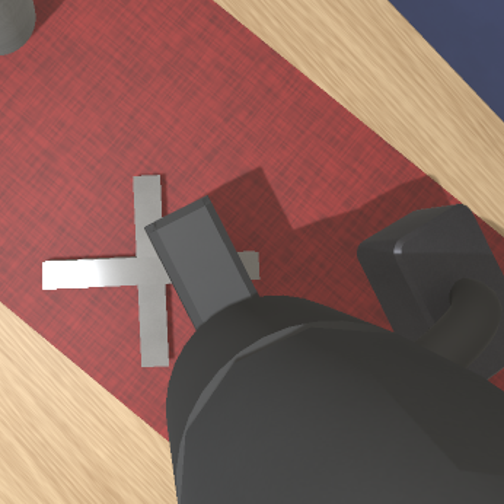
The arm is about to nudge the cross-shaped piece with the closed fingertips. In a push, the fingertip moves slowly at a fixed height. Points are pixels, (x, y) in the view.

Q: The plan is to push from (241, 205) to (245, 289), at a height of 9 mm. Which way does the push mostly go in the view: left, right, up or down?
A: down

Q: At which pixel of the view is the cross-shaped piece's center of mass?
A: (150, 269)

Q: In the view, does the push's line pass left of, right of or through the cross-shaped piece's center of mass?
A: Right of it

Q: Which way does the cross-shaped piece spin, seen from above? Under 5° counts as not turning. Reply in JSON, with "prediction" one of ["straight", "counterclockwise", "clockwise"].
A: {"prediction": "clockwise"}
